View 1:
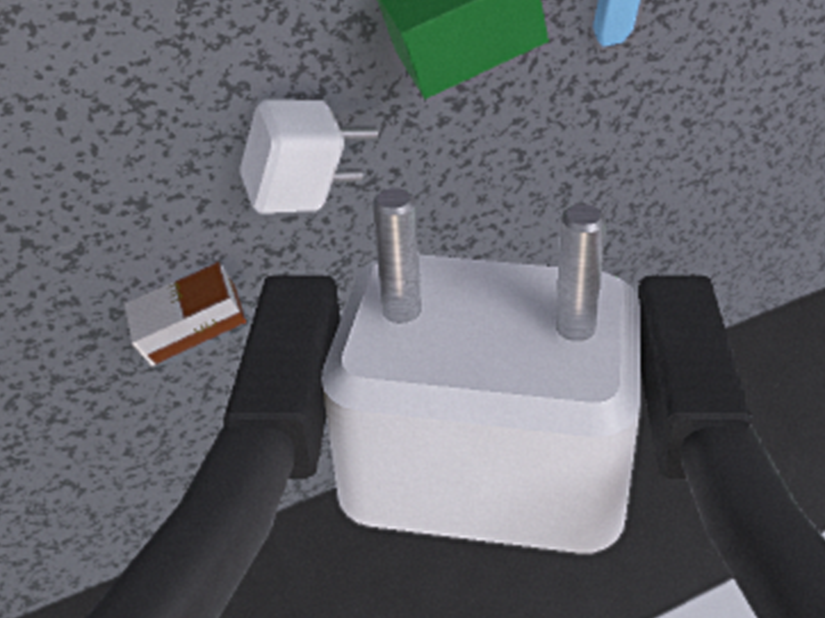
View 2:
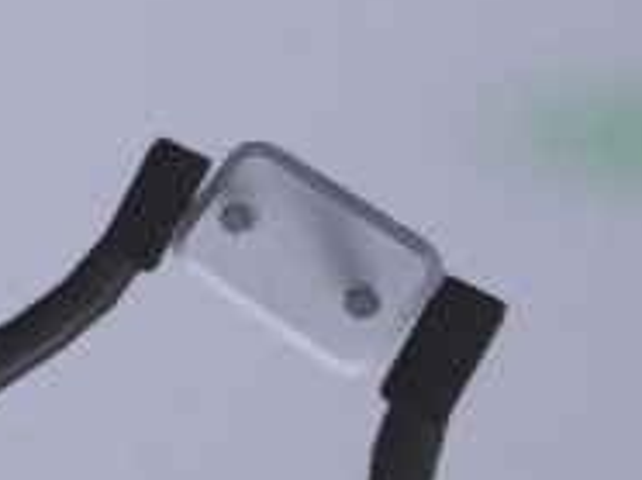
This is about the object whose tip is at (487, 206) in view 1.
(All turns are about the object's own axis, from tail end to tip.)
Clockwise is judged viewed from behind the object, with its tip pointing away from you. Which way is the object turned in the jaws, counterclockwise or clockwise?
counterclockwise
